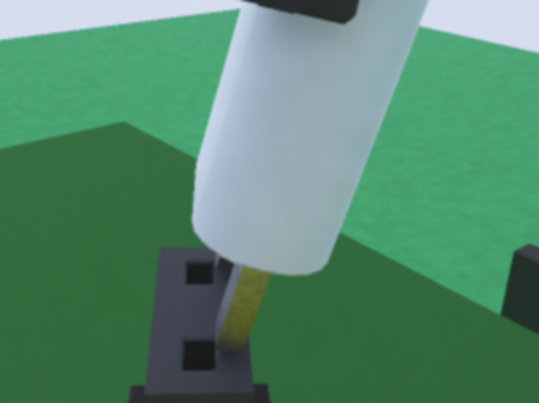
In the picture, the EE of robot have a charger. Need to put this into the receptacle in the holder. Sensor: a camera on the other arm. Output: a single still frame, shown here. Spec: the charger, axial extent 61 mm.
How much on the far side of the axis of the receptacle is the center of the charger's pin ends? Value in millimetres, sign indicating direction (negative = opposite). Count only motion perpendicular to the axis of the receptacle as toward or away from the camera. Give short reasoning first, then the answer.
Leading end at (226, 298), receptacle at (199, 309)
Gap along the axis ≈ 0.7 mm
Pushed straight in, it lands at (226, 302)
Its miss has a component of 7.1 px away from the camera
Scale that way ≈ 3.6 px/mm
Offset = 7.1 / 3.6 = 2.0 mm
So: 2.0
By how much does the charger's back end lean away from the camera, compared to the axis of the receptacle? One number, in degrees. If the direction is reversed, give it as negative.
1
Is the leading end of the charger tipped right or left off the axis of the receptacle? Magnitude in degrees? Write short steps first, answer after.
Leading end at (226, 298)
30 mm back along its center line: (282, 129)
If it were straight, that would be at (230, 123)
The difference has a component of 52.2 px right
At about 6.94 px/mm, that's 52.2 / 6.94 = 7.5 mm
Its back end leans asin(7.5 / 30) = 14° that way, so its leading end points left
So: Left, 14°
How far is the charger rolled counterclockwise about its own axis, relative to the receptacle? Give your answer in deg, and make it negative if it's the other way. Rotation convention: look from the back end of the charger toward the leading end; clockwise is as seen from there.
-1
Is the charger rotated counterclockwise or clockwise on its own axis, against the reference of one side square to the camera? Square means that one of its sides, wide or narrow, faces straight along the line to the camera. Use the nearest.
Counterclockwise
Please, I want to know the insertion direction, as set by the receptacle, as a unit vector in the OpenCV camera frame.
[-0.03, 0.90, 0.44]
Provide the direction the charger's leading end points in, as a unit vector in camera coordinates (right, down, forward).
[-0.28, 0.87, 0.40]
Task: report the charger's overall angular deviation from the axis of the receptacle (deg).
15°
